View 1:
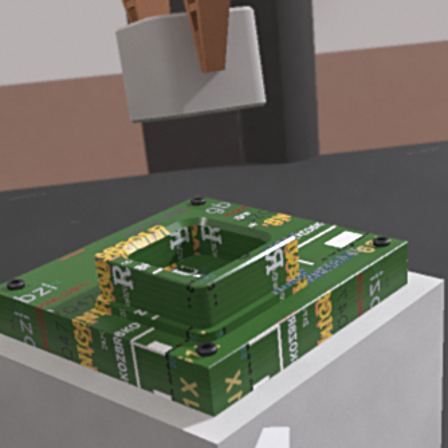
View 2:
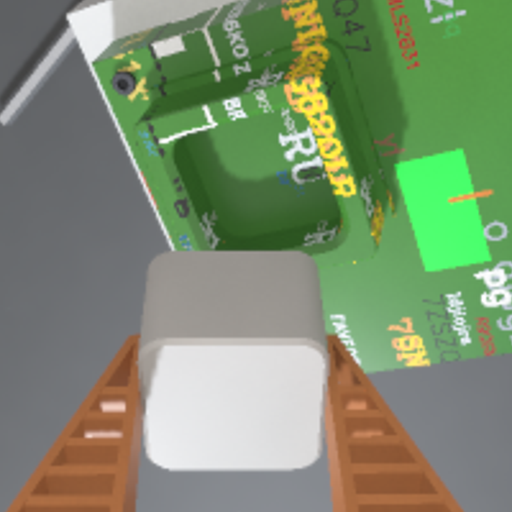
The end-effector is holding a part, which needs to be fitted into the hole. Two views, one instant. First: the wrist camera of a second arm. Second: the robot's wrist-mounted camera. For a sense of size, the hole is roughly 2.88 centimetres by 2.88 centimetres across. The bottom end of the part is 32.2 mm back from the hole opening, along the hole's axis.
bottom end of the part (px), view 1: (197, 114)
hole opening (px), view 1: (196, 244)
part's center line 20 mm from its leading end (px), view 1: (184, 30)
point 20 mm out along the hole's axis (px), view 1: (187, 170)
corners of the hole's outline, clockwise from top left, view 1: (117, 252), (193, 217), (273, 236), (199, 275)
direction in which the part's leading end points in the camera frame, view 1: [0.14, 0.95, 0.27]
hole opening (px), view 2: (255, 192)
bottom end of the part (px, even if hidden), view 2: (233, 315)
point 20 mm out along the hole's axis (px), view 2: (231, 245)
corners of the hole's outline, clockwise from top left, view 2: (161, 143), (302, 106), (348, 240), (215, 267)
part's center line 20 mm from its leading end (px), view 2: (233, 397)
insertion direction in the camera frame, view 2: [0.23, -0.58, 0.78]
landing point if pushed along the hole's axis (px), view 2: (271, 221)
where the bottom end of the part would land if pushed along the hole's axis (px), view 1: (210, 235)

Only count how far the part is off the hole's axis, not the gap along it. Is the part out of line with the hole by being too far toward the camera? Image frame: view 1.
No

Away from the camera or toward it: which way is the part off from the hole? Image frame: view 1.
away

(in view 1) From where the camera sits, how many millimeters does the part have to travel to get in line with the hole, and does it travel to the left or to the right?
4 mm, to the left

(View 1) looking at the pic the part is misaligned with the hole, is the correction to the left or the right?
to the left

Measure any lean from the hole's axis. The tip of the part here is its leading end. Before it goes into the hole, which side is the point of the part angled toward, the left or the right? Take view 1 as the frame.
It's angled toward the right.

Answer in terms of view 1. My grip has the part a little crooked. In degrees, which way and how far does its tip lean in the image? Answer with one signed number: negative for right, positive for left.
-2.6°

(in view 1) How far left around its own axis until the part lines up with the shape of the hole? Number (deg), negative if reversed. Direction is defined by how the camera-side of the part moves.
-21.0

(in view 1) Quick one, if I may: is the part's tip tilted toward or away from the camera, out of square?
Toward

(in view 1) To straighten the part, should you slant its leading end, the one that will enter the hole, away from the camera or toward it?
away
